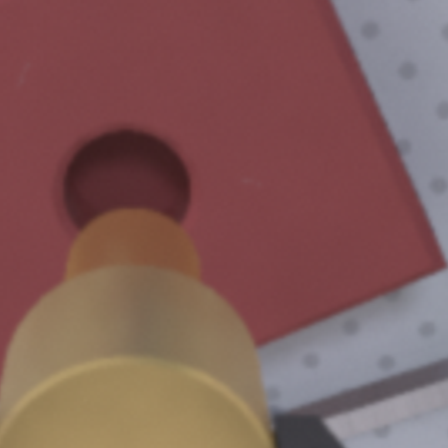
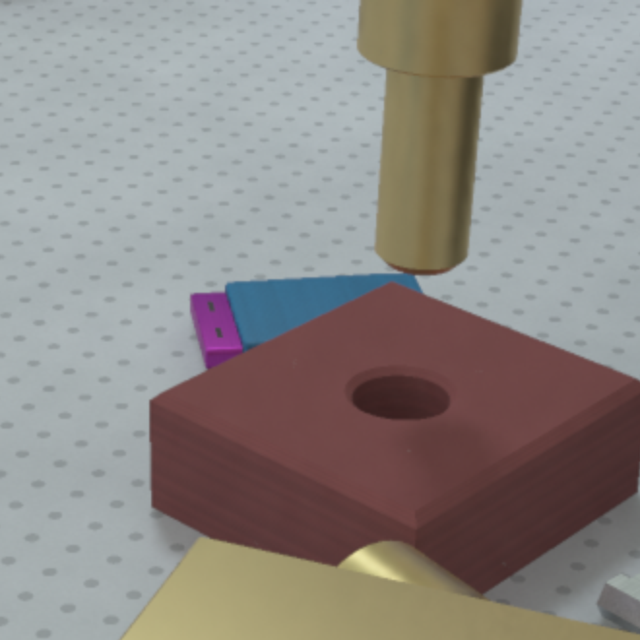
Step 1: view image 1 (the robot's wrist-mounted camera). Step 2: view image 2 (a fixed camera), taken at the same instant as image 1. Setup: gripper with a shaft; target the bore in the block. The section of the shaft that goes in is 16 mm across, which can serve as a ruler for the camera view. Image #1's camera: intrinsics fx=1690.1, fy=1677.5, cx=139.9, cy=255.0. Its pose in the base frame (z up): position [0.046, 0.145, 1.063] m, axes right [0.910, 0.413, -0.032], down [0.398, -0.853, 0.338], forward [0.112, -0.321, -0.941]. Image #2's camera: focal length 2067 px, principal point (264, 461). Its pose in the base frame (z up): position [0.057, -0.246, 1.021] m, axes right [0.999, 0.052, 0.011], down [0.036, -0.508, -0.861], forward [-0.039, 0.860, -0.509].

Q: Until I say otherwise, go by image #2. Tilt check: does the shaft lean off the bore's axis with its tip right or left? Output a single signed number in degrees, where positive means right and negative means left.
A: -1

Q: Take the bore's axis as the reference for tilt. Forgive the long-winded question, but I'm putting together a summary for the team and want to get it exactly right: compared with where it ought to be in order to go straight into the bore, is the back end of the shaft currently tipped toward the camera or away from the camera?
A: Away

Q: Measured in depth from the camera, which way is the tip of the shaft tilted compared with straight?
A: Toward the camera

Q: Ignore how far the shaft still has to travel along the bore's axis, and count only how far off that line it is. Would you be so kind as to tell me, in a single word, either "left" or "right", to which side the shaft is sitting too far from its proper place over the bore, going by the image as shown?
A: right

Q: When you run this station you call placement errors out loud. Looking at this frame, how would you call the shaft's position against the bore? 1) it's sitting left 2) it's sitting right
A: 2
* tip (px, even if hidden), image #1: (133, 265)
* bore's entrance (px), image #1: (126, 194)
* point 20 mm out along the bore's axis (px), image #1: (120, 242)
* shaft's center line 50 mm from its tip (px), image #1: (131, 438)
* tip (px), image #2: (420, 261)
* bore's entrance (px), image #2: (401, 392)
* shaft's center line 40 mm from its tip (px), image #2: (438, 34)
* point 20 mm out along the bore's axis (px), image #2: (406, 290)
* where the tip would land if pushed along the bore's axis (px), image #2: (413, 393)
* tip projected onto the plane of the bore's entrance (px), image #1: (140, 201)
